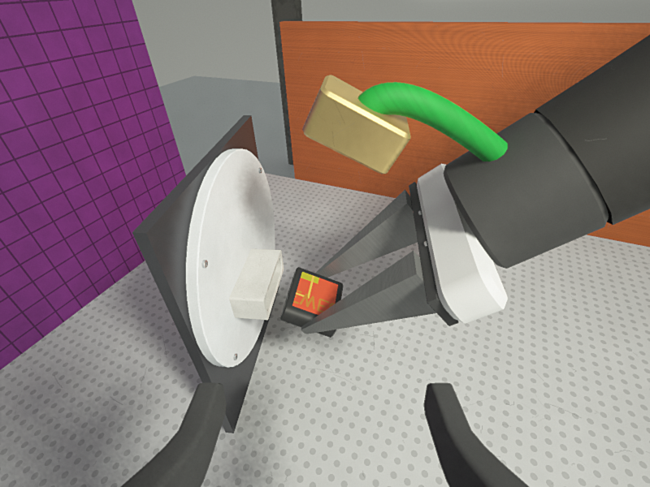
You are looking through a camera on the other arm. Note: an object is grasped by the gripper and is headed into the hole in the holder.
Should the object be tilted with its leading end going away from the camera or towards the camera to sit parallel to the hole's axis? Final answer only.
away

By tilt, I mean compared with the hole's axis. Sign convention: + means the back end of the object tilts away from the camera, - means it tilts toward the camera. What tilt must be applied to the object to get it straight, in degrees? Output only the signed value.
-15

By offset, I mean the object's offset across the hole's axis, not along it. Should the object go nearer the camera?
No

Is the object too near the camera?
Yes

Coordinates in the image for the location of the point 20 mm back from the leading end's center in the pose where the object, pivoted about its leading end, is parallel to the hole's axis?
[314, 293]

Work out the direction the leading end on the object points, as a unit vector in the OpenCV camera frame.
[-0.93, -0.35, -0.10]

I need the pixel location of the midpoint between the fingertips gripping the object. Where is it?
[308, 302]

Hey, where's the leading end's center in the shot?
[288, 291]

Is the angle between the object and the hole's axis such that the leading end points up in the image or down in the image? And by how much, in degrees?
16° up

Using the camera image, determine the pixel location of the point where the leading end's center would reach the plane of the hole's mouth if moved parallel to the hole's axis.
[271, 290]

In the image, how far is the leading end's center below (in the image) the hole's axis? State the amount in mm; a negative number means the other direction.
+6.1

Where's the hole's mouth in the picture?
[274, 283]

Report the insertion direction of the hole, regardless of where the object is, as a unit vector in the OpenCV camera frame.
[-0.99, -0.04, 0.11]

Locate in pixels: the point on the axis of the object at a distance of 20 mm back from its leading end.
[312, 300]

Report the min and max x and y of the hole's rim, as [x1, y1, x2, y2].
[266, 258, 281, 310]

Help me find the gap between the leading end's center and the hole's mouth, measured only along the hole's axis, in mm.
14.4
